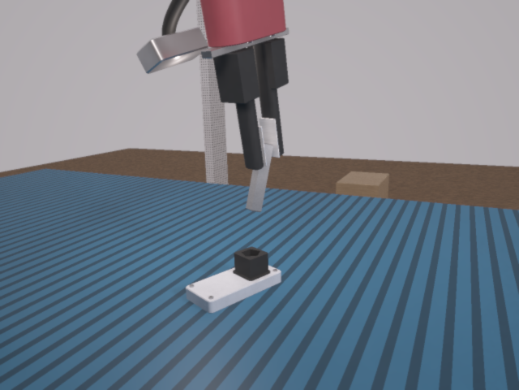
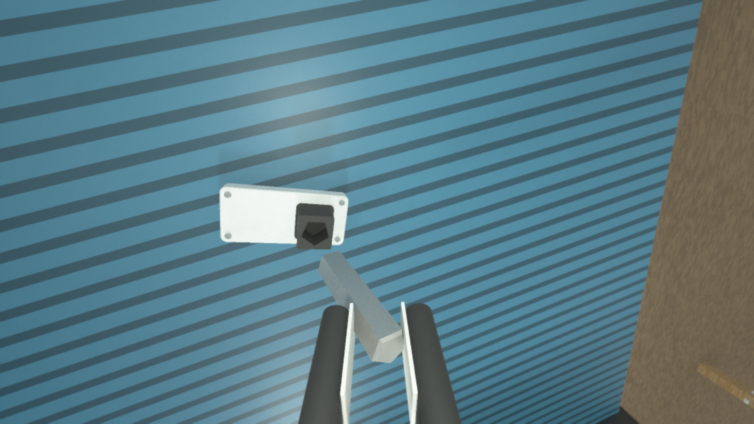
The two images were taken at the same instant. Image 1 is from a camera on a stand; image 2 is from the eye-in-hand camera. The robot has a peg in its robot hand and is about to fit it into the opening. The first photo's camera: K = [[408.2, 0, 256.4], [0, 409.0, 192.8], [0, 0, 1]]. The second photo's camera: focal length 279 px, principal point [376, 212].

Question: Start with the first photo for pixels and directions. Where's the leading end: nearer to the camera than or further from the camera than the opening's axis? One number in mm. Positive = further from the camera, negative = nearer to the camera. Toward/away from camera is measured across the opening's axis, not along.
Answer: 5
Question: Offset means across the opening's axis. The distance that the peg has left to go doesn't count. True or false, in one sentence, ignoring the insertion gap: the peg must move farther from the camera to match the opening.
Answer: False, it must not move farther from the camera.
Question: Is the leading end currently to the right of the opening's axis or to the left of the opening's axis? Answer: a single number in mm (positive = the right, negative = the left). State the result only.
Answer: 5
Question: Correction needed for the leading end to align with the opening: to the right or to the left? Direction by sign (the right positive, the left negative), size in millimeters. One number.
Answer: -5
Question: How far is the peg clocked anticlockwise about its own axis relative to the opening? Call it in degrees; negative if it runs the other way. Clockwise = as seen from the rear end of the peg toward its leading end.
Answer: 10
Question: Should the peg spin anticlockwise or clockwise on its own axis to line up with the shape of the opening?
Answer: clockwise
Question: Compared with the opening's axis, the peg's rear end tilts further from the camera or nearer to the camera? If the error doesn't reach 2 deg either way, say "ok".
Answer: further
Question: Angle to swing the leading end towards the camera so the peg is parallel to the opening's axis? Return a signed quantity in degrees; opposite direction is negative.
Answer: -9
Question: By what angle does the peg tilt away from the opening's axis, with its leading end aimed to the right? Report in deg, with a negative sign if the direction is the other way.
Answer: -12
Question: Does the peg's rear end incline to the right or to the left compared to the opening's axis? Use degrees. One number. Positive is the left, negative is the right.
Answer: -12
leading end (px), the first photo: [254, 210]
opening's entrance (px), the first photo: [251, 252]
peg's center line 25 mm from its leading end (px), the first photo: [258, 186]
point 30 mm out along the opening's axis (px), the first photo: [250, 225]
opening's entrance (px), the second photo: [315, 233]
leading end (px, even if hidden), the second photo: [330, 262]
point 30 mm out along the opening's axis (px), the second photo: [318, 251]
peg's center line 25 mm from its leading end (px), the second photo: [347, 286]
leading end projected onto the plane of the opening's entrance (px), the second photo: [324, 232]
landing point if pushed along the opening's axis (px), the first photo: [255, 251]
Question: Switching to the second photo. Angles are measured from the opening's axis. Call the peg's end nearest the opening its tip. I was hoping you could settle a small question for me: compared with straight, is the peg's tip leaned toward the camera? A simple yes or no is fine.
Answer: Yes
